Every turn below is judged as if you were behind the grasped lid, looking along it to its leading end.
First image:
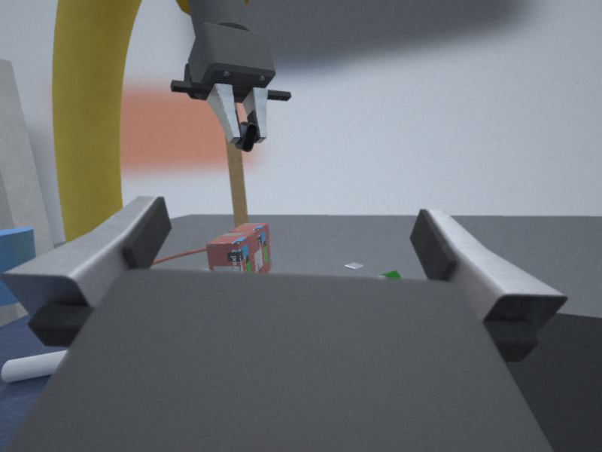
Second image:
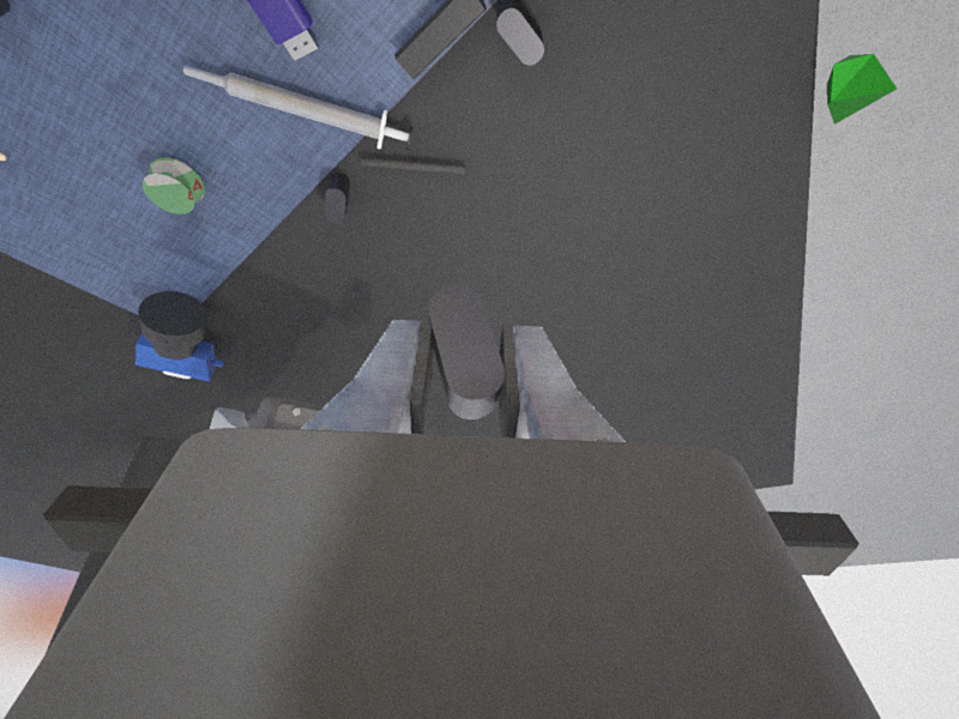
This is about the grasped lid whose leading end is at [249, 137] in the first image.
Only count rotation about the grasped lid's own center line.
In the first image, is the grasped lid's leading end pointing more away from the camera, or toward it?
toward
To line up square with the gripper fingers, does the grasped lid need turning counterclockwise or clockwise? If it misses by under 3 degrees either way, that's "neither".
clockwise
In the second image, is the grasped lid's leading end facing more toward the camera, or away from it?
away
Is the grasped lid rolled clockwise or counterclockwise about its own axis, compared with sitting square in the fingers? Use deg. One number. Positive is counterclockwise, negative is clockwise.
+17
